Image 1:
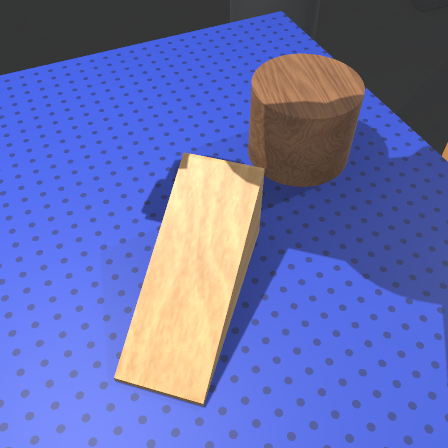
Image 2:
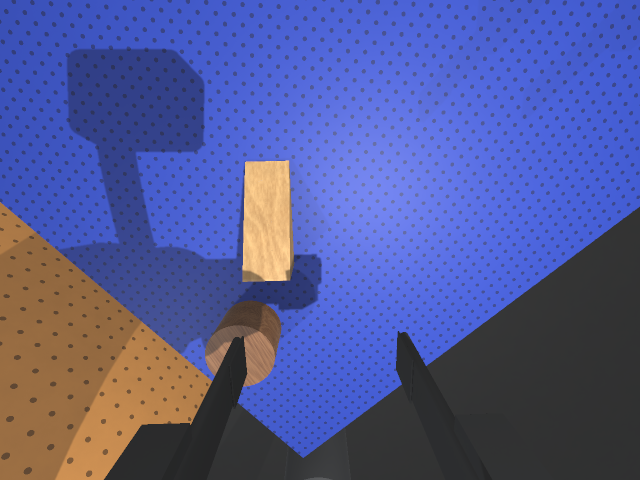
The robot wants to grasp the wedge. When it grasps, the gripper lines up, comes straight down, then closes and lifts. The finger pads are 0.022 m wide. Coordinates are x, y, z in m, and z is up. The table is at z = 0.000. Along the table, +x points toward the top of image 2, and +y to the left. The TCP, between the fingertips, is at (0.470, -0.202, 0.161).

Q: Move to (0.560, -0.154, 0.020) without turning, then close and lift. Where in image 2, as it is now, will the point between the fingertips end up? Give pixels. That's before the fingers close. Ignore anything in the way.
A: (265, 170)

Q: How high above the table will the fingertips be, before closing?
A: 0.020 m

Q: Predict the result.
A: The fingers miss it, and close on air.

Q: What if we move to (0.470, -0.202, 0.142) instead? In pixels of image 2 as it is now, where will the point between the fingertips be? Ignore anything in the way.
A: (320, 331)

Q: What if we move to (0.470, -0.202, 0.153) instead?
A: (320, 343)

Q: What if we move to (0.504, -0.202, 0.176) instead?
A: (321, 304)

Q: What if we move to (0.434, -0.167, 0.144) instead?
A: (261, 388)

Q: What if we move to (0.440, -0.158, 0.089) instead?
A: (263, 328)

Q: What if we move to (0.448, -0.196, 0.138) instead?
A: (309, 361)
